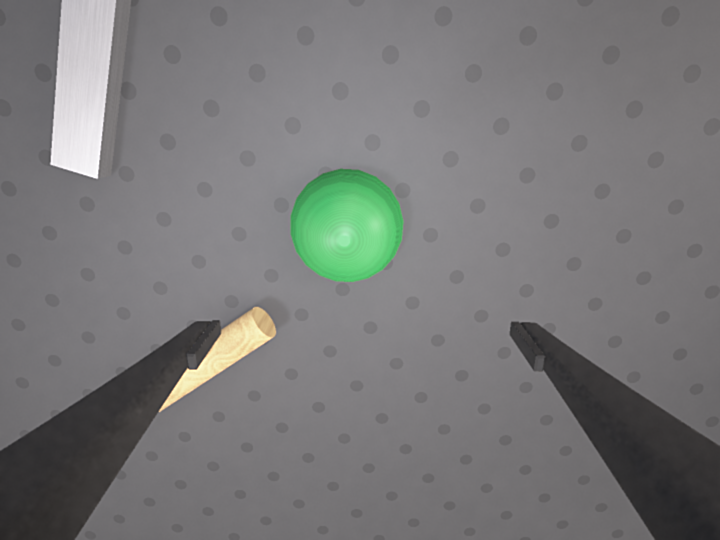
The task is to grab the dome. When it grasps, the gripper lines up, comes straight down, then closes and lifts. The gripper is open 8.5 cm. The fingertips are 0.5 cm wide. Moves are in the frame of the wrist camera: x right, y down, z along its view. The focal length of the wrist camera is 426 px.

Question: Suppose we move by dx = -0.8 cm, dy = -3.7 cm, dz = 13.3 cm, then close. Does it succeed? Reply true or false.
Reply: false

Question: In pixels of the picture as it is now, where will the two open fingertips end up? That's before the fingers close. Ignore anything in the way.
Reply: [279, 236] and [419, 236]

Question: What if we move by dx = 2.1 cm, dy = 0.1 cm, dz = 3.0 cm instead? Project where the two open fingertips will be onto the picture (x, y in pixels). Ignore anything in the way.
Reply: [304, 317] and [537, 318]

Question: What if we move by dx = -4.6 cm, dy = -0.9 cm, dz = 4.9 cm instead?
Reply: [148, 289] and [356, 290]

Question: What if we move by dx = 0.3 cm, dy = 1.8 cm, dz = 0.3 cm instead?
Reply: [235, 385] and [516, 386]

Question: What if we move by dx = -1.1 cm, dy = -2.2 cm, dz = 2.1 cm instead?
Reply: [208, 254] and [456, 255]
